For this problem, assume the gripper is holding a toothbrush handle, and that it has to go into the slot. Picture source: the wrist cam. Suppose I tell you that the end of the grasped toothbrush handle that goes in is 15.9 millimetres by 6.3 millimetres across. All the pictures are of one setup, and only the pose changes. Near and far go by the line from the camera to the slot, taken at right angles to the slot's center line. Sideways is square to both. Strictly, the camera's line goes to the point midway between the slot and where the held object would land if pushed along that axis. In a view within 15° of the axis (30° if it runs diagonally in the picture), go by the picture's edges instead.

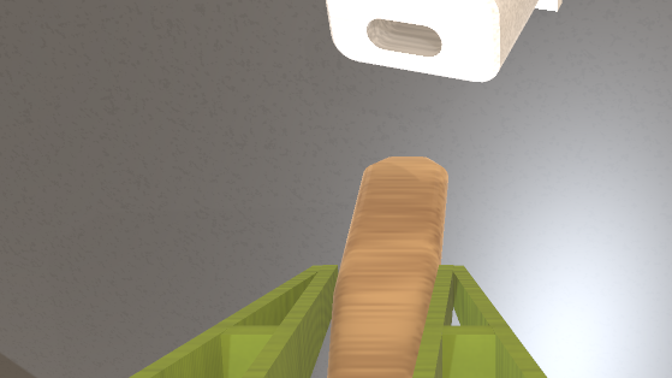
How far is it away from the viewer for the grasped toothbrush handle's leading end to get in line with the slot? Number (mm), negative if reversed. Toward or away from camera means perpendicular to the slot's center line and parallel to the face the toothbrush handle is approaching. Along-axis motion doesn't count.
-3.1

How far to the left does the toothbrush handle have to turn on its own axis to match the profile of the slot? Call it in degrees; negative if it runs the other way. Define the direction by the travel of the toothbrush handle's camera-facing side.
0

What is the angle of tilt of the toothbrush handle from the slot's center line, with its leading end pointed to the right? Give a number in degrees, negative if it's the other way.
-12

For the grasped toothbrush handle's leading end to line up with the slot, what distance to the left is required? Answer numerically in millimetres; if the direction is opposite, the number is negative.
15.3
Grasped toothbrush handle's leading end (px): [407, 164]
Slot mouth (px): [403, 37]
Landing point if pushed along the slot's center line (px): [456, 88]

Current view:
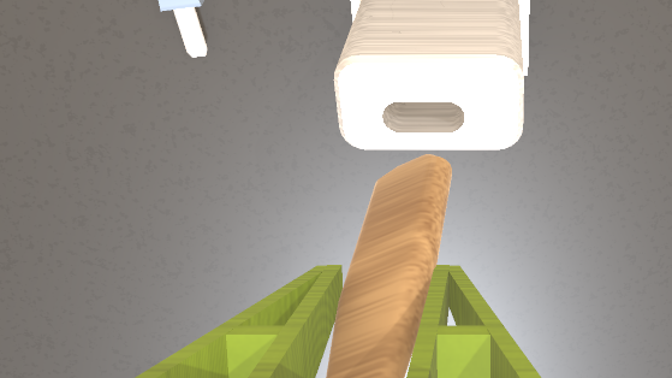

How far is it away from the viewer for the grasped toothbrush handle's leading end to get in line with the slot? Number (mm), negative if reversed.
-0.1

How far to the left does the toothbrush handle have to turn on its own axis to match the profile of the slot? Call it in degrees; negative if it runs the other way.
-28

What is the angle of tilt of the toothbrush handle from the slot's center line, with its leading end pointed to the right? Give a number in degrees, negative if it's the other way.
3

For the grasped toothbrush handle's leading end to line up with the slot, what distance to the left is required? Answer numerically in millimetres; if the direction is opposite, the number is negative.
0.0
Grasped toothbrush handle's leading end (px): [415, 167]
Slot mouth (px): [423, 117]
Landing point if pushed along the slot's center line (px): [423, 117]

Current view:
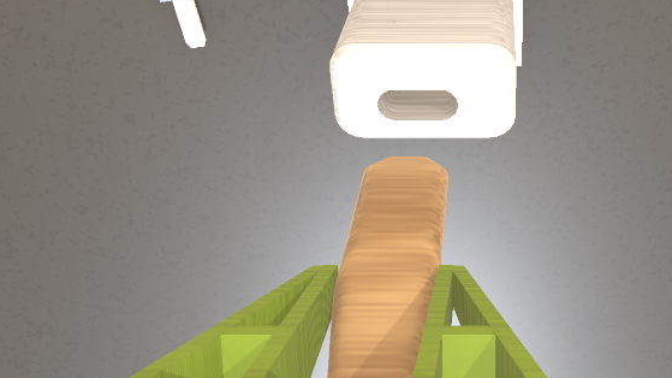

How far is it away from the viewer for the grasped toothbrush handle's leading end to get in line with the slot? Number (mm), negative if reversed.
0.0

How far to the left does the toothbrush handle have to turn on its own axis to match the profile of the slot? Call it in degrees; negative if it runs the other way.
0

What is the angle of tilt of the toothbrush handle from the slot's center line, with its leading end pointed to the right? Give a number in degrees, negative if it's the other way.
0

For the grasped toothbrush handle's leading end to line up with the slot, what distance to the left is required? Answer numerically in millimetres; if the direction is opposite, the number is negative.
0.0
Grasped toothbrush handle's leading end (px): [407, 164]
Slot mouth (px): [417, 105]
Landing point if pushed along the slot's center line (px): [417, 105]

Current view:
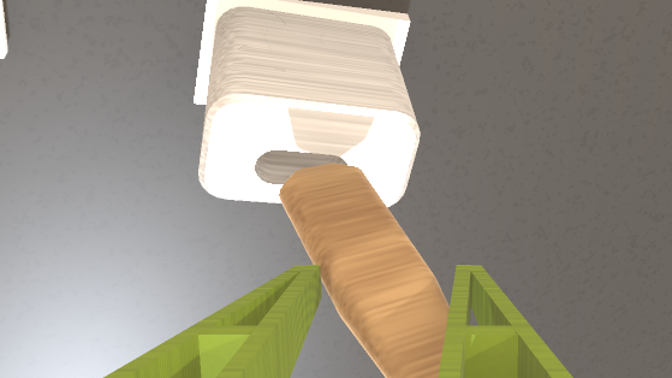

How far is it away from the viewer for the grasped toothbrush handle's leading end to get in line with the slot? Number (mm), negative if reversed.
0.6

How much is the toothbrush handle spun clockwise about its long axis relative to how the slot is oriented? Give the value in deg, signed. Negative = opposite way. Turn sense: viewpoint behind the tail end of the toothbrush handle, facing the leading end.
-10

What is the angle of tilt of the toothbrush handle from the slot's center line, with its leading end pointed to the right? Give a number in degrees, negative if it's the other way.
-15

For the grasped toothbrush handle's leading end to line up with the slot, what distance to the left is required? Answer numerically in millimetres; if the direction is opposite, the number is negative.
2.3
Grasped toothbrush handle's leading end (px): [315, 174]
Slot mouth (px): [302, 169]
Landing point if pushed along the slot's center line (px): [314, 165]

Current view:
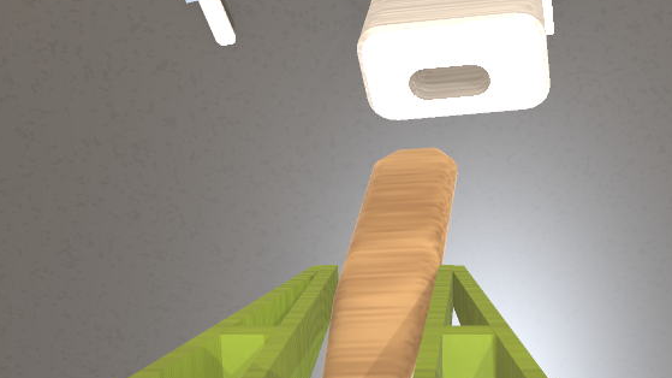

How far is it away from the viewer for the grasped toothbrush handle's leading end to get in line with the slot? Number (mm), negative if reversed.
-3.7

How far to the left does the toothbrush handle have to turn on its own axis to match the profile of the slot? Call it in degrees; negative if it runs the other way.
-1

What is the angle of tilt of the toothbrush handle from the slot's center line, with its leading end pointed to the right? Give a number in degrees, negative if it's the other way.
3

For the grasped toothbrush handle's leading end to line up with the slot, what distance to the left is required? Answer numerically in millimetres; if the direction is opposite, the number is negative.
-4.3
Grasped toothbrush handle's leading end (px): [418, 156]
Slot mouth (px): [449, 82]
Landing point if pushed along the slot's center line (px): [427, 94]

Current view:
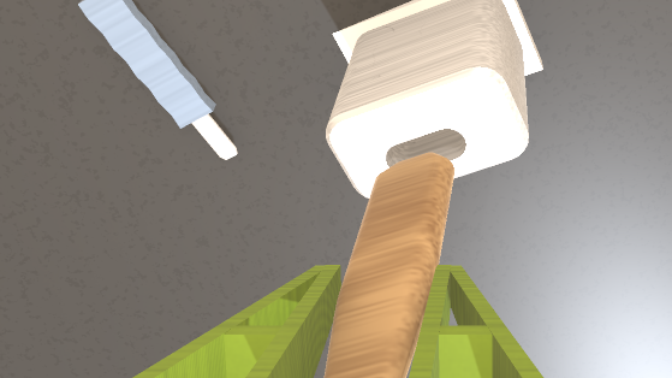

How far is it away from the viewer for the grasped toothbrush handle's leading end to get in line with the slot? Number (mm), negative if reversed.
4.4

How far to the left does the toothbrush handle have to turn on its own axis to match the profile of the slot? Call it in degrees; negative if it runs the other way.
-1

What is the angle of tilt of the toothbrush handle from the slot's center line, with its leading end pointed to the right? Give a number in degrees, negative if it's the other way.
3

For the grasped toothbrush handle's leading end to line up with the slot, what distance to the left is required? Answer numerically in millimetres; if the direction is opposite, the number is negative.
-1.2
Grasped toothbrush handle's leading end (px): [417, 164]
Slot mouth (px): [425, 152]
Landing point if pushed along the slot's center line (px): [422, 133]

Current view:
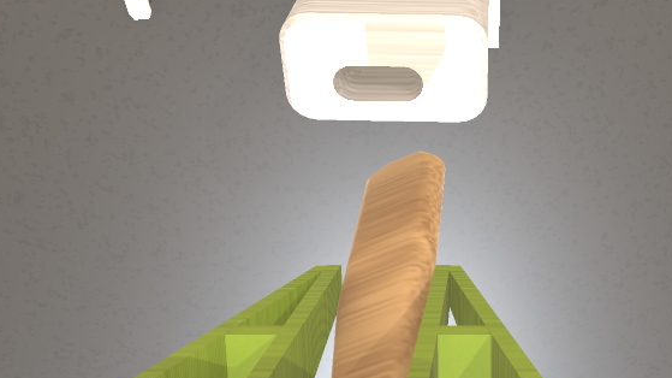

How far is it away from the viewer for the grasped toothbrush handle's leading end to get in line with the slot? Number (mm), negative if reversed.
-10.8

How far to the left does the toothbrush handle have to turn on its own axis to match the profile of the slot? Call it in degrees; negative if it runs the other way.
-27

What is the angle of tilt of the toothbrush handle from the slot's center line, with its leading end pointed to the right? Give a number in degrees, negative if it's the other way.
0

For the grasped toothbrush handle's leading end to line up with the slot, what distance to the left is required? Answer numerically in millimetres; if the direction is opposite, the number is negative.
8.7
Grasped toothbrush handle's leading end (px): [407, 164]
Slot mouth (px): [378, 84]
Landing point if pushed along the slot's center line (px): [411, 138]

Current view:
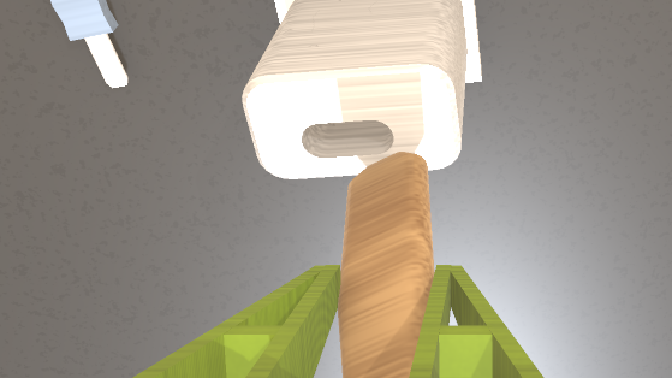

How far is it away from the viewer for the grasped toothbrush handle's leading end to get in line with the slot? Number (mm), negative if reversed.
-3.4

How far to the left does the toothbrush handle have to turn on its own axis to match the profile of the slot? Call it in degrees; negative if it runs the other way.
-21

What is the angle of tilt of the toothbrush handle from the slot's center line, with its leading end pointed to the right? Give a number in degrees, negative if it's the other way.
-6

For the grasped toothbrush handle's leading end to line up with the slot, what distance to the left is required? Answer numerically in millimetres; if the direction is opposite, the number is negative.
8.6
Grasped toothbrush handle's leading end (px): [387, 165]
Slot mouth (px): [347, 139]
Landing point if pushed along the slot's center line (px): [388, 164]
